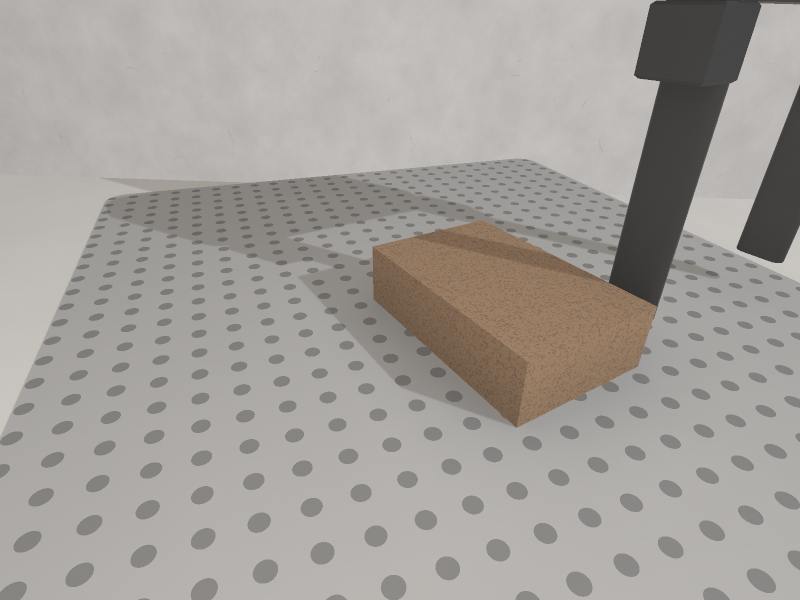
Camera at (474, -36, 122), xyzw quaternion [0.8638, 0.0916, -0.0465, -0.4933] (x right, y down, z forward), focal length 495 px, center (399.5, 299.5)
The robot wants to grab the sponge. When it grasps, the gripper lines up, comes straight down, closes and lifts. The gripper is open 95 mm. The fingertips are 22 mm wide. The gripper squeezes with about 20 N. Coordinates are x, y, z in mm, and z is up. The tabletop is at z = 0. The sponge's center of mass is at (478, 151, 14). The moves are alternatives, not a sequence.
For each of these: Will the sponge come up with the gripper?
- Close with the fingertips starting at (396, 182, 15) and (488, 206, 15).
No.
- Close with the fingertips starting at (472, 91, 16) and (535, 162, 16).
Yes.
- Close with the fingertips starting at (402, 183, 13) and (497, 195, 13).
No.
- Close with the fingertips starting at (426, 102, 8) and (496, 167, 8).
No.
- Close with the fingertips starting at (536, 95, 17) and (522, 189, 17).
No.
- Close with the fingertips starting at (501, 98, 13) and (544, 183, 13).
No.
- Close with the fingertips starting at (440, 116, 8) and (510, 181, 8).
Yes.
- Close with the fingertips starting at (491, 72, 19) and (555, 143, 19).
No.
